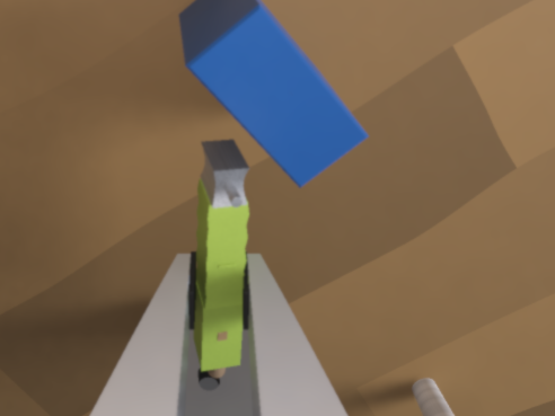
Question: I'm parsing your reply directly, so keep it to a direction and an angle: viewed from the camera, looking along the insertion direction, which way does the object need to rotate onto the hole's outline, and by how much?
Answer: clockwise 7°
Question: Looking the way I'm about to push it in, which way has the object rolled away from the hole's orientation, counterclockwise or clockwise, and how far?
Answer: Counterclockwise, 7°.
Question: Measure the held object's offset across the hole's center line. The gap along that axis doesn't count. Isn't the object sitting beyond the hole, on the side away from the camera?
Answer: No
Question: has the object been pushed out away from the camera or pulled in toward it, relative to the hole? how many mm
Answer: pulled in toward the camera, 1.1 mm
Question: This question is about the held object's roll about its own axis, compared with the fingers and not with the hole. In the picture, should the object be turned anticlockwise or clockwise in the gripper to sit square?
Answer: clockwise
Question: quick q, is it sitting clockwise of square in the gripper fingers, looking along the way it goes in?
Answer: no
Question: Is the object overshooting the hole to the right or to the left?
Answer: right
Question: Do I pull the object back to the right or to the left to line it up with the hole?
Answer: left
